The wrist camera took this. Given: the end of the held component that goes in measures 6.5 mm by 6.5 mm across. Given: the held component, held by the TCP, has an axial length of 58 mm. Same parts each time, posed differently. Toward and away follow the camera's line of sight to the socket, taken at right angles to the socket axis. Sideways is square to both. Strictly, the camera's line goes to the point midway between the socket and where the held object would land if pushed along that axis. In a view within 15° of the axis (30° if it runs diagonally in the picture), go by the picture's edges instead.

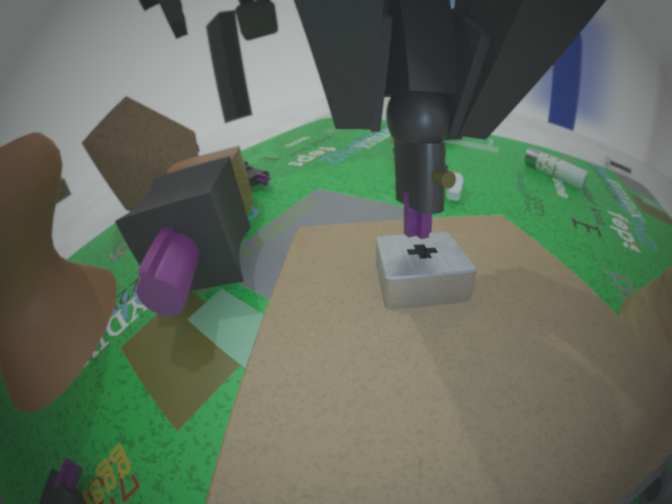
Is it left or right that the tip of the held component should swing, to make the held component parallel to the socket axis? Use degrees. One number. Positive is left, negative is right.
0

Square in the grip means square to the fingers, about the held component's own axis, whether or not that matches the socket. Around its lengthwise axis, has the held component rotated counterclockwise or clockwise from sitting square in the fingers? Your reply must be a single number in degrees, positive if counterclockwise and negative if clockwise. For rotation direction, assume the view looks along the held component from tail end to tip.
17

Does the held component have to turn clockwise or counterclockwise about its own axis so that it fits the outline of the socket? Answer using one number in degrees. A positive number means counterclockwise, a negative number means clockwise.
-17
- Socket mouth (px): (422, 251)
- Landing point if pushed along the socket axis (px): (417, 250)

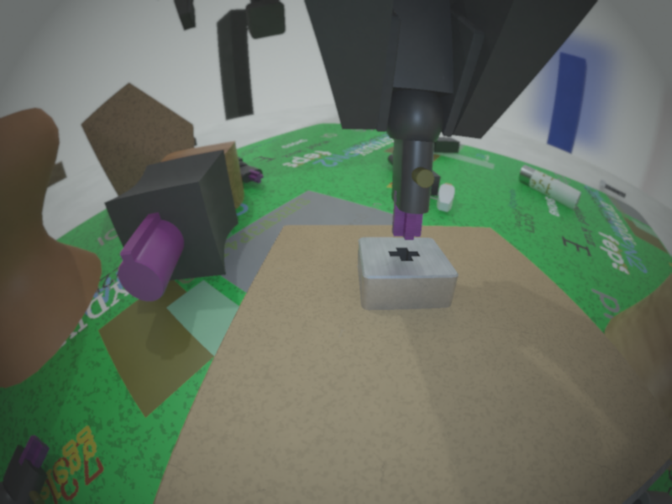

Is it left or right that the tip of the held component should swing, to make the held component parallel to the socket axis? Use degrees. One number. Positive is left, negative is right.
0

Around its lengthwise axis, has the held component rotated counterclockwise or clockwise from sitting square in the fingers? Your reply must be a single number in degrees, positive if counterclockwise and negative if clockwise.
0

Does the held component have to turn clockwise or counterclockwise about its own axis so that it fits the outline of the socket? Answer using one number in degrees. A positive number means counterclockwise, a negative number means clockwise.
0
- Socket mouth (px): (404, 253)
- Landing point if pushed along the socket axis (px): (404, 253)

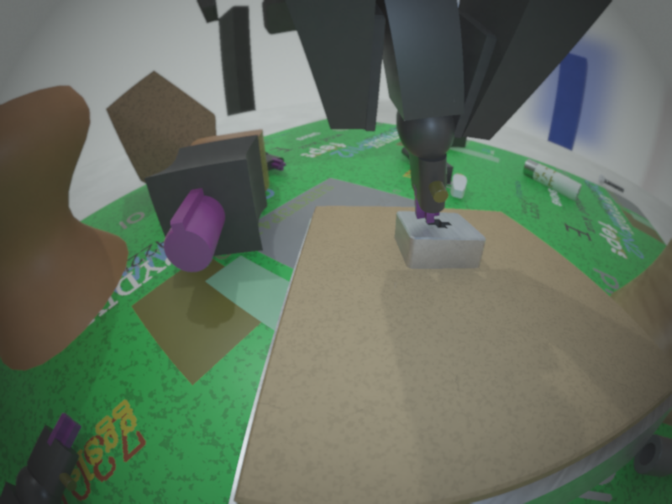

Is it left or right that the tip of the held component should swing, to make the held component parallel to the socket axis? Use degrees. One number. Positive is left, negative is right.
4

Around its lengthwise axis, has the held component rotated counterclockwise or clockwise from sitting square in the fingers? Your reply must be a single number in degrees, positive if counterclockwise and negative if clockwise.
2

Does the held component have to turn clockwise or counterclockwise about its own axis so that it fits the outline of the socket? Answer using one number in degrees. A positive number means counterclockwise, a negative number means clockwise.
0
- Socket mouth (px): (438, 223)
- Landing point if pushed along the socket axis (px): (426, 222)

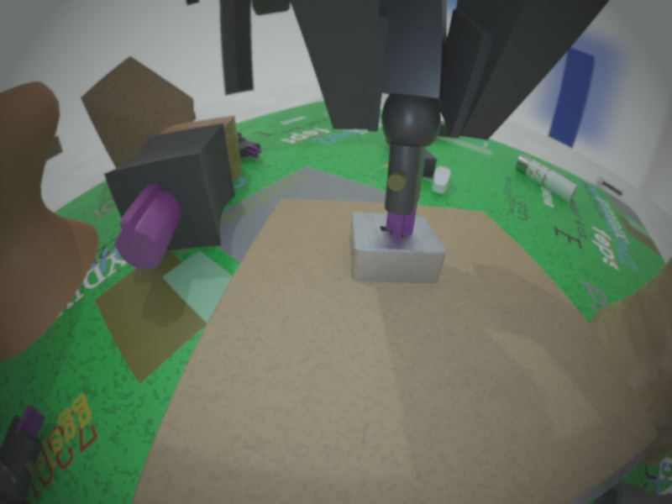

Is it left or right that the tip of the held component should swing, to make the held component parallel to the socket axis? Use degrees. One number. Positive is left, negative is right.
1

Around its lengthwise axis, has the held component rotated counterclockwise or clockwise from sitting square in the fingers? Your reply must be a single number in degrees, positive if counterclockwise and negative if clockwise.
-23

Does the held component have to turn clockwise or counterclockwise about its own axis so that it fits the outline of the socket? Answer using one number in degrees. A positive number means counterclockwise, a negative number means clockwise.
23
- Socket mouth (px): (395, 229)
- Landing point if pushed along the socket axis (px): (399, 232)

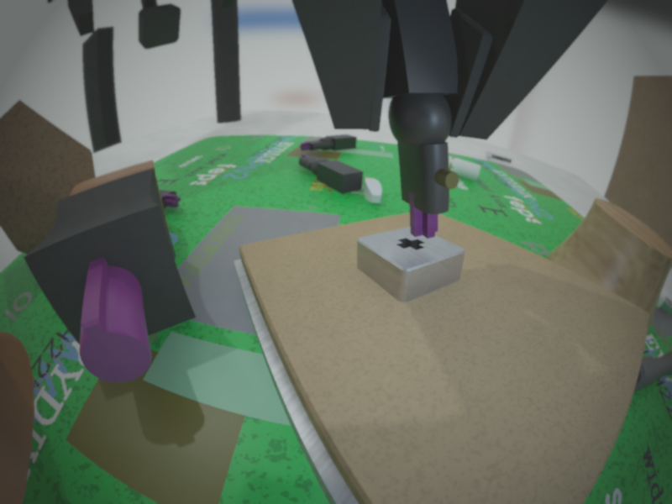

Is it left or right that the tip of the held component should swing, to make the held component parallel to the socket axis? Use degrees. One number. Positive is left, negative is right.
5

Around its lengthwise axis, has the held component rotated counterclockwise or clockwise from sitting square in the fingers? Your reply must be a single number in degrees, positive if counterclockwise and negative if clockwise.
15

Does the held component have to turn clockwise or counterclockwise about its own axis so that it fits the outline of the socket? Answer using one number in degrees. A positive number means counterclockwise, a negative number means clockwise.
13
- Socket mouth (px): (410, 243)
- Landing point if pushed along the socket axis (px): (422, 249)

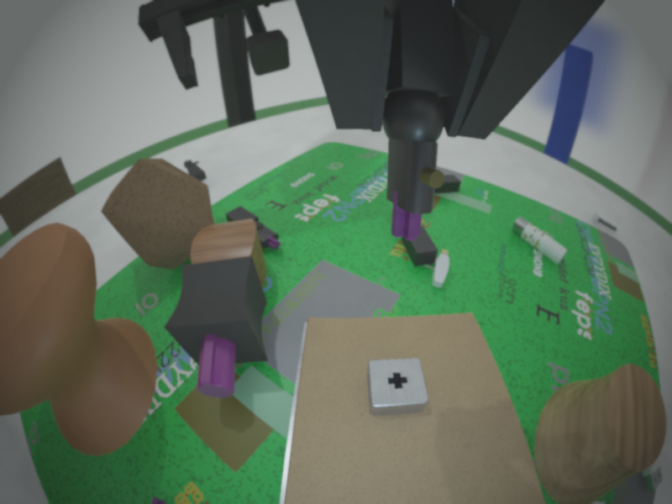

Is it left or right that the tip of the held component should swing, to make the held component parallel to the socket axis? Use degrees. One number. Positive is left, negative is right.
1

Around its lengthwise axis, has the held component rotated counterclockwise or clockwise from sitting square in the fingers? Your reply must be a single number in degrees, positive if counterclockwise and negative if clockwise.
13

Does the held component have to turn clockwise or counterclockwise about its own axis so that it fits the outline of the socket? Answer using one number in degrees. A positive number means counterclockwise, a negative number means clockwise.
-13
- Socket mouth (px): (397, 380)
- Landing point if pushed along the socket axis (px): (382, 381)

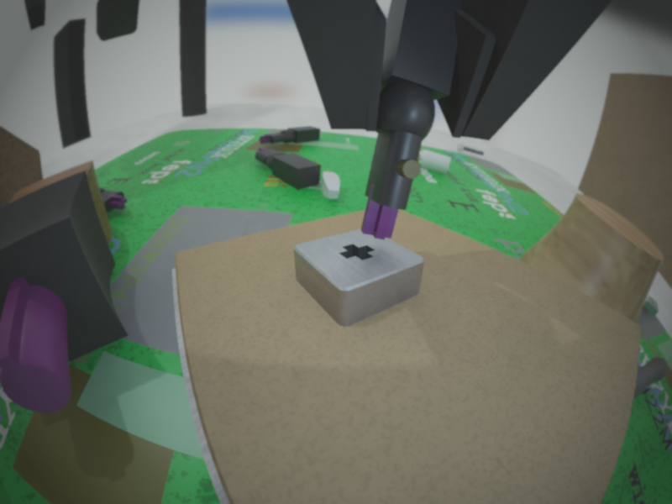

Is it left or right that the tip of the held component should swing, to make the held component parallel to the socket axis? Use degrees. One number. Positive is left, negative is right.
-10

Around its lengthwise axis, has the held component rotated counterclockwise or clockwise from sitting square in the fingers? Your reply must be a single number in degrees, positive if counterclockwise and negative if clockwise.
8

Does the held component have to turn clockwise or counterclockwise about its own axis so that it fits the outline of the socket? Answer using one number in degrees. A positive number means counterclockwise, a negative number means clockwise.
26
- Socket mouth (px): (357, 251)
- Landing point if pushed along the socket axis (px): (375, 246)

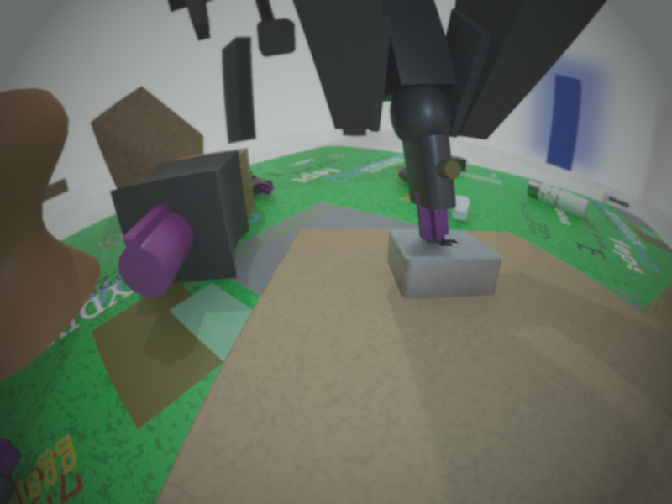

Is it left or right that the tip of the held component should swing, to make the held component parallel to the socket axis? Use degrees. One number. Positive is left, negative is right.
9

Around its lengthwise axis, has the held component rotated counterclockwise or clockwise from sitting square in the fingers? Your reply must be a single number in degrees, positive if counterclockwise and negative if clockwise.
7

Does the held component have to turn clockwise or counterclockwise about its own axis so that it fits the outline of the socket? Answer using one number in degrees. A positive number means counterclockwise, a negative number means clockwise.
-7
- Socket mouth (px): (441, 241)
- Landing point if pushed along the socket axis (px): (434, 239)
